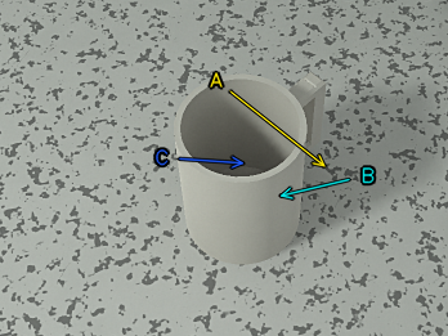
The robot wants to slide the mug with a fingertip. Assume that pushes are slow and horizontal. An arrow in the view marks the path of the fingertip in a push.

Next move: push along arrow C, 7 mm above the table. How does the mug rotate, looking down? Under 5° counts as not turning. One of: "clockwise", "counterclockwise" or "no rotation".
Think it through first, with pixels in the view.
The push goes from [179, 158] to [242, 163].
In the view, it goes mostly right.
The center of mass is at [249, 171]. Projected to the push's height, it's at [249, 200].
The push's line passes above the center of mass.
Pushing right, above the center of mass, turns it clockwise.
Answer: clockwise
